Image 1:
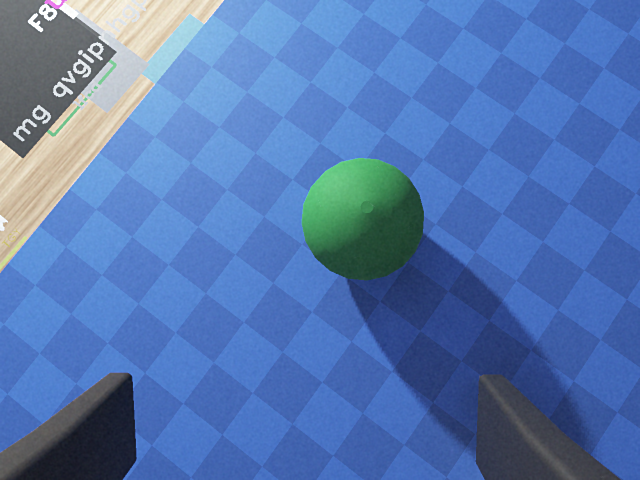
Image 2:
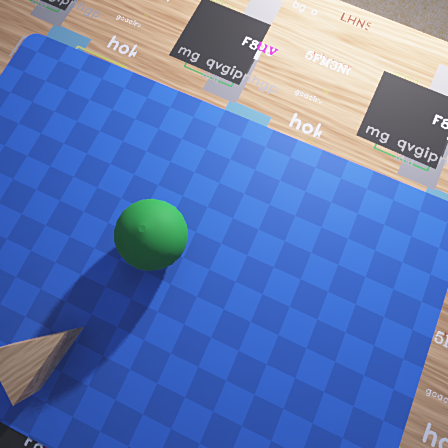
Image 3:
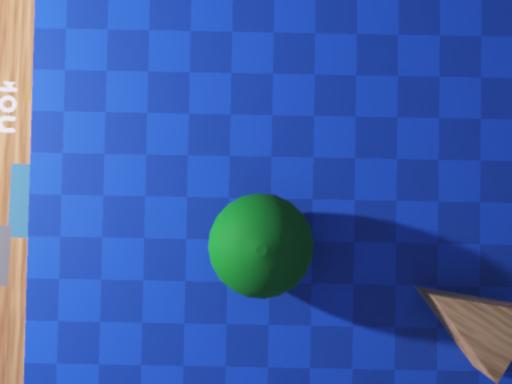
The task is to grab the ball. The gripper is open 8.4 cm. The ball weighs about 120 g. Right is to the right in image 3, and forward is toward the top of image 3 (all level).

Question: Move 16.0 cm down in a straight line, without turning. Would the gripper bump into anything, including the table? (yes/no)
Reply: no
